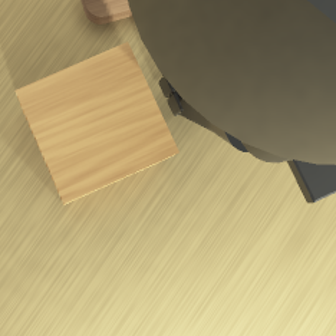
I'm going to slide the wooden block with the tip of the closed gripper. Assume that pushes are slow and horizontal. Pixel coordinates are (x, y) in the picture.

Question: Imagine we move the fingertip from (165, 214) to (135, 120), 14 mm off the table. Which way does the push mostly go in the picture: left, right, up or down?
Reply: up

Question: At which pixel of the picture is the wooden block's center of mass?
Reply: (93, 128)

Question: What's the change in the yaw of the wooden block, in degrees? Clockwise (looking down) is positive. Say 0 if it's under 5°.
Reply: -42
